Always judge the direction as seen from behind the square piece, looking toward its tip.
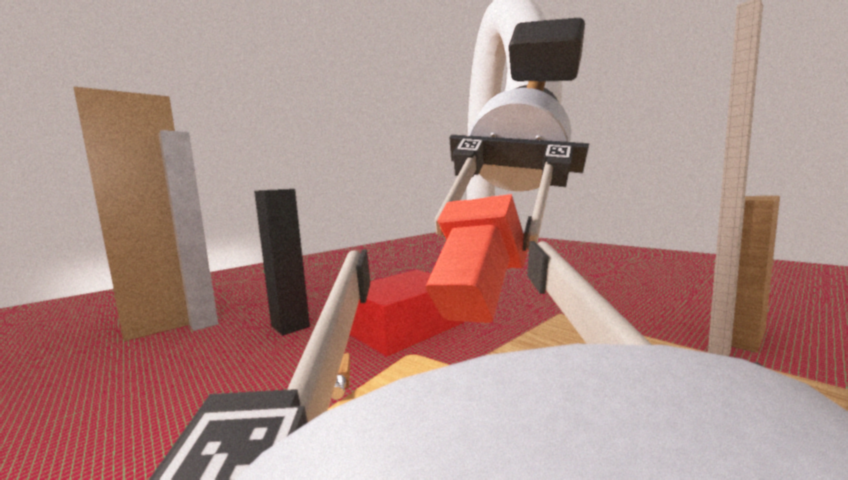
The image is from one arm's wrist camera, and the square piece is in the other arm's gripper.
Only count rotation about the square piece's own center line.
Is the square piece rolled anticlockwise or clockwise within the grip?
clockwise
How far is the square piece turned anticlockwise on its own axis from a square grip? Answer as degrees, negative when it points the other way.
-17
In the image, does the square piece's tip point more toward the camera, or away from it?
toward
